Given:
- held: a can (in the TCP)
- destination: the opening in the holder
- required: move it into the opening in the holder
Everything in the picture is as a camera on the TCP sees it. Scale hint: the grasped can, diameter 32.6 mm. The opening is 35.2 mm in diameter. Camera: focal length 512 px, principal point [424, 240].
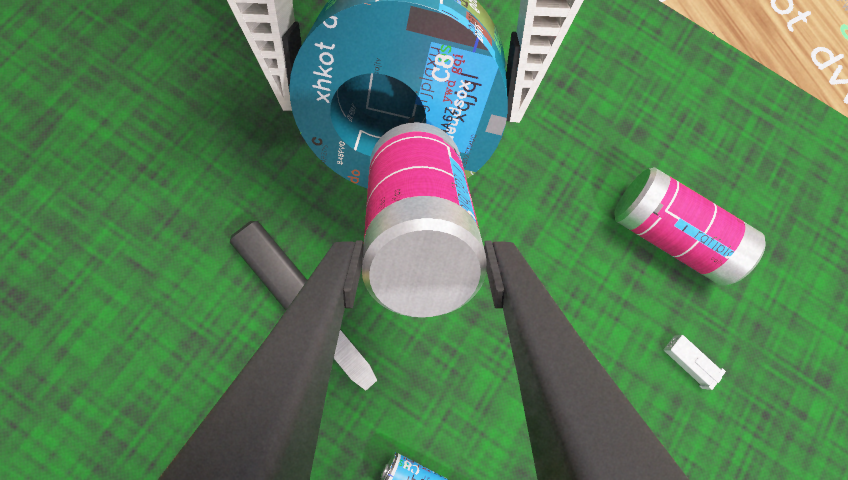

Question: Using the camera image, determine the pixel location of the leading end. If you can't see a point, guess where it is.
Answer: [415, 163]
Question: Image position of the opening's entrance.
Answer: [378, 118]
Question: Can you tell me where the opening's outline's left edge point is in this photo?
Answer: [330, 107]
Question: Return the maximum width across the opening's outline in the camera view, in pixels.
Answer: 98
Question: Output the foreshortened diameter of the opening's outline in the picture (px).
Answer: 82
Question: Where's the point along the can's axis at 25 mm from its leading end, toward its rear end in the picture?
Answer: [418, 198]
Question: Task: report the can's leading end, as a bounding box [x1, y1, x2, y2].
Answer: [375, 126, 454, 197]
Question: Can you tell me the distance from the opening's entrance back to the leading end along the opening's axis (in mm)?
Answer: 12.0
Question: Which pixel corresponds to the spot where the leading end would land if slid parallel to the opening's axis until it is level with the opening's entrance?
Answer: [418, 144]
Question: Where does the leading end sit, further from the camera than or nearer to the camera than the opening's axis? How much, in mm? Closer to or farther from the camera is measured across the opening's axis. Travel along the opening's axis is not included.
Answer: 7.1 mm further
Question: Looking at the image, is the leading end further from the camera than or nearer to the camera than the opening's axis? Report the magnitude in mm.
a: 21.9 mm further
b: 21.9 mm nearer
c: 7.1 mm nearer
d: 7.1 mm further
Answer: d
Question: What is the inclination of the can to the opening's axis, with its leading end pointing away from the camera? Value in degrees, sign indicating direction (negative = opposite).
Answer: 12
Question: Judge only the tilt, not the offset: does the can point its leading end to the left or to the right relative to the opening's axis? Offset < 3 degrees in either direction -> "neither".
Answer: left
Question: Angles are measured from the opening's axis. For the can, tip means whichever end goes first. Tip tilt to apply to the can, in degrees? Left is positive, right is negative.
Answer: -5°
